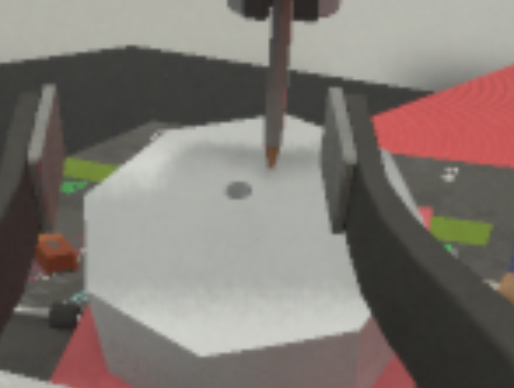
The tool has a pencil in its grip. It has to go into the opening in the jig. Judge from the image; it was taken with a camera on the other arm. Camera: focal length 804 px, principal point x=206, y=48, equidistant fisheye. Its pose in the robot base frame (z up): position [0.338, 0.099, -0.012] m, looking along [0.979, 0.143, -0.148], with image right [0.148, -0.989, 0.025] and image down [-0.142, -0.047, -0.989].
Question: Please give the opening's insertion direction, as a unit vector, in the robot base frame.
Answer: [0.38, -0.05, -0.92]
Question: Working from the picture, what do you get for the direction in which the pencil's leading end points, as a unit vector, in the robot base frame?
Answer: [0.35, 0.05, -0.94]
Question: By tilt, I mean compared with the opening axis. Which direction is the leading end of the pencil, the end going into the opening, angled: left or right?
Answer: left
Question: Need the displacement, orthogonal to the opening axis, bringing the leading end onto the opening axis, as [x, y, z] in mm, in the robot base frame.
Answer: [-4.5, 11.3, -2.5]
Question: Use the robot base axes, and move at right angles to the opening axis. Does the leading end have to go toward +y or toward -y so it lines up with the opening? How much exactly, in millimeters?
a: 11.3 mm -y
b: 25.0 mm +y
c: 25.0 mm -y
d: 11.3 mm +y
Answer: d
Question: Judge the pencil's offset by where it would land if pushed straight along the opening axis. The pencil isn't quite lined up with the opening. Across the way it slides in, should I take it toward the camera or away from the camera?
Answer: toward
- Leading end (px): x=270, y=176
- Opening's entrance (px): x=238, y=190
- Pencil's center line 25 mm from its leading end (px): x=274, y=119
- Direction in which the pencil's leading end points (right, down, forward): [-0.02, 0.87, 0.48]
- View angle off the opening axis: 49°
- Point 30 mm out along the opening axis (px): x=233, y=123
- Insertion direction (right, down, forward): [0.08, 0.86, 0.51]
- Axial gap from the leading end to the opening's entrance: 2.8 mm
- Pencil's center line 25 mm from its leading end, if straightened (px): x=267, y=120
